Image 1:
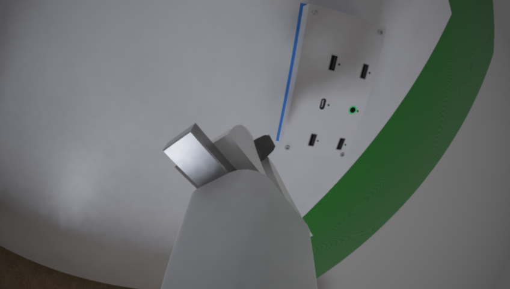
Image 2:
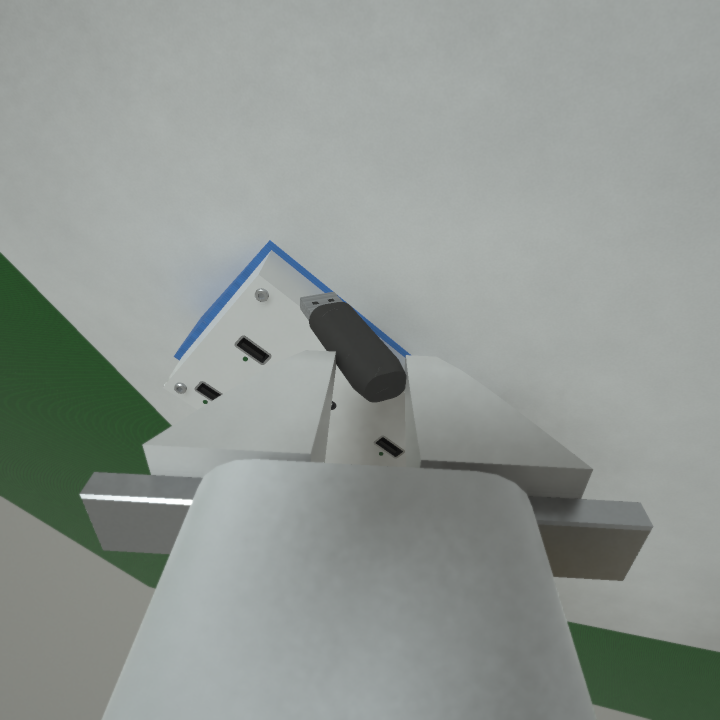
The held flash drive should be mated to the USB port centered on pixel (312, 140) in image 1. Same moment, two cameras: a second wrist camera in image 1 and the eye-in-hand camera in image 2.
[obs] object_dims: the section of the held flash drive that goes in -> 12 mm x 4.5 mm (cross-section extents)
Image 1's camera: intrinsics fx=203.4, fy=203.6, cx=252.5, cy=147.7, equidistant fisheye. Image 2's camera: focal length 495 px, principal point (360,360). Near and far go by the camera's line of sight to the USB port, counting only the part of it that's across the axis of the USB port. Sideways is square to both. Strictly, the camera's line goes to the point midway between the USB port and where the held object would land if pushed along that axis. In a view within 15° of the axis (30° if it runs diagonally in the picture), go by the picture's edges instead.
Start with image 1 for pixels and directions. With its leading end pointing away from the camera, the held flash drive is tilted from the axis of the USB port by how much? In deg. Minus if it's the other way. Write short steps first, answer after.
Leading end at (270,141)
30 mm back along its center line: (261,147)
If it were straight, that would be at (271,163)
The difference has a component of 15.1 px towards the camera
At about 1.17 px/mm, that's 15.1 / 1.17 = 12.9 mm
Its back end leans asin(12.9 / 30) = 25° that way, so its leading end points away from the camera
Final answer: 25
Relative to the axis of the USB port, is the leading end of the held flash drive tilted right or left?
right
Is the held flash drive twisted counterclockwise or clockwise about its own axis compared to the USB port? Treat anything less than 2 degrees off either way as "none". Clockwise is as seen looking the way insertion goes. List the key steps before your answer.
Across its leading end, its midline runs from (266,135) to (273,148)
Matched to the USB port, that would run from (271,134) to (268,148)
So it's rolled about 40° counterclockwise
Final answer: counterclockwise
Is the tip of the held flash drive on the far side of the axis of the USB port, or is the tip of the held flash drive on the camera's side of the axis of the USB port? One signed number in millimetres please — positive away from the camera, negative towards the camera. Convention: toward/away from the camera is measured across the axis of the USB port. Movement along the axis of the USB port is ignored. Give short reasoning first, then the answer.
Image 1: leading end at (270,141), USB port at (312,140)
Image 2: leading end at (317,300), USB port at (253,350)
Let g be the gap along the axis, d the offset away from image 1's camera, and s the offset to the right in image 1
s ≈ -36.9 mm
In image 1 it looks -11.4 mm out along the axis: 0.56 g + 0.82 d + 0.14 s = -11.4
In image 2 it looks 12.8 mm across the axis (right is positive): -0.99 d + 0.12 s = 12.8
Solving: g = 14.3 mm, d = -17.4 mm
Final answer: -17.4
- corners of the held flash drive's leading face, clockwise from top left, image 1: (264,136), (269,134), (275,146), (271,149)
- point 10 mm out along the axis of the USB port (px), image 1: (314,145)
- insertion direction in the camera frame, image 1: [0.05, -0.55, 0.83]
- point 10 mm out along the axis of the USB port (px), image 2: (247,364)
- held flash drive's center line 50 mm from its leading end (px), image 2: (385,385)
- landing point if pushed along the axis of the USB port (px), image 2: (322,281)
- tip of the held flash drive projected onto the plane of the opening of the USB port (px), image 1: (269,133)
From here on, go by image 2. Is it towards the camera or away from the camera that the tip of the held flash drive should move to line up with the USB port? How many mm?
away, 37.8 mm
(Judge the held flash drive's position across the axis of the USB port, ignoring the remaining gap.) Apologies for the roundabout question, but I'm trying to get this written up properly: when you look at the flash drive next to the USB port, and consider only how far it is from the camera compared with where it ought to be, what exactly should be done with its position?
Move it farther from the camera
